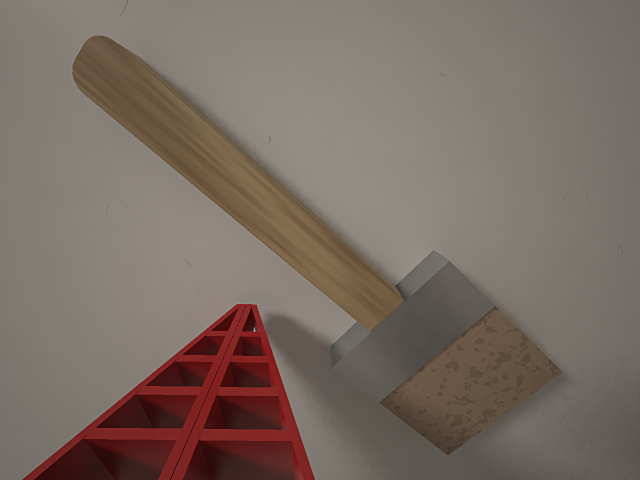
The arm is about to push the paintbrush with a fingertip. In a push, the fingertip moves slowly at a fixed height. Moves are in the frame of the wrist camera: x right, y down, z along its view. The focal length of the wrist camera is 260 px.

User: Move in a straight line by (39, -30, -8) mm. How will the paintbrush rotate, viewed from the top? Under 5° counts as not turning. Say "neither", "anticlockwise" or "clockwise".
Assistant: clockwise

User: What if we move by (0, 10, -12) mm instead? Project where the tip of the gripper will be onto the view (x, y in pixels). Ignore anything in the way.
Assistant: (238, 353)

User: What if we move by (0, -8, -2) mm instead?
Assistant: (246, 295)
